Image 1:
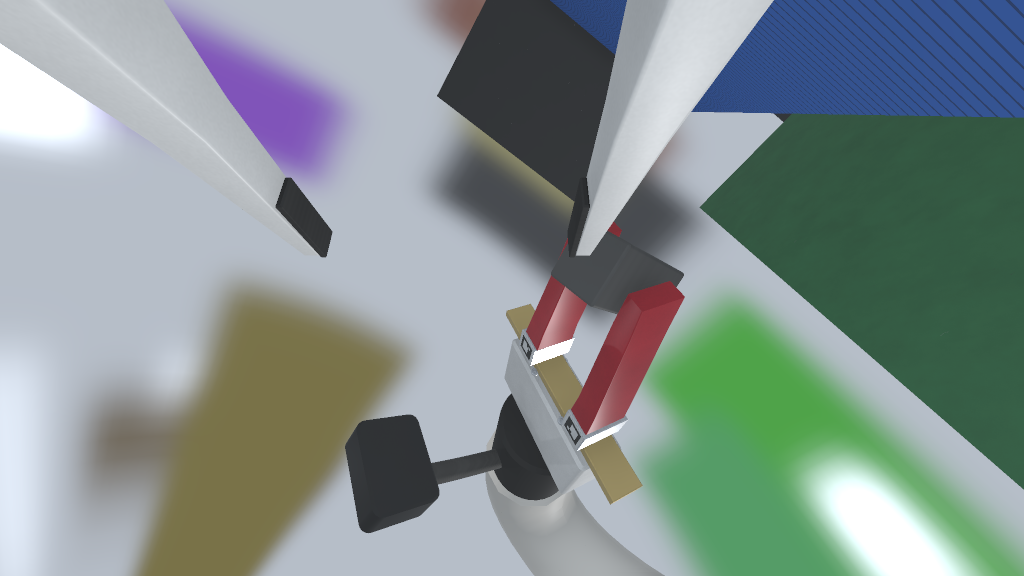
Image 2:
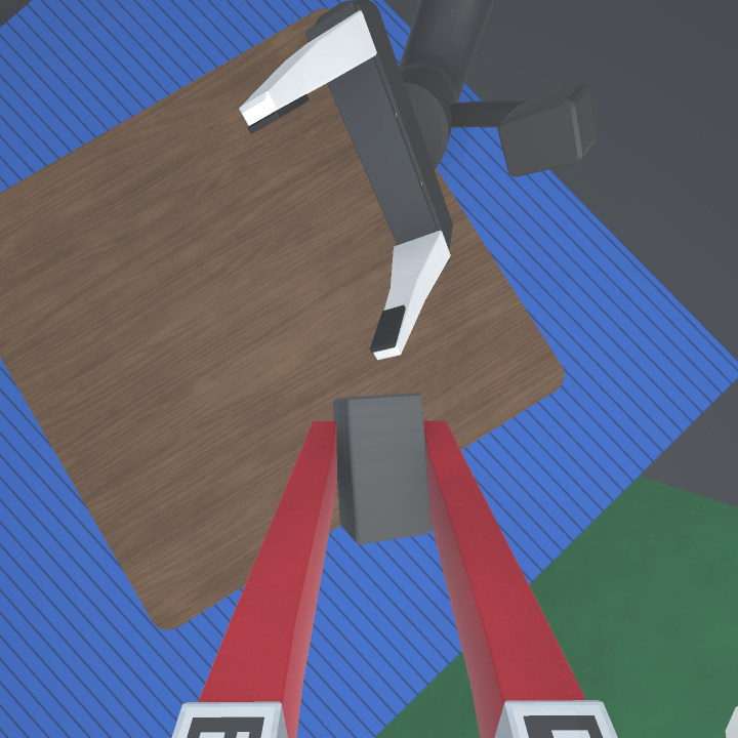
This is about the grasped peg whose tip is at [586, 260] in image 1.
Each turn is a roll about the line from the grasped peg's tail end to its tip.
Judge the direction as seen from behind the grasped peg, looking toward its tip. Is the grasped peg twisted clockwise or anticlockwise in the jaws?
clockwise

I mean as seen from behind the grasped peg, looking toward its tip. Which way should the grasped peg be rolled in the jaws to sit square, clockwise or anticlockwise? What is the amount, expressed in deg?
15° anticlockwise
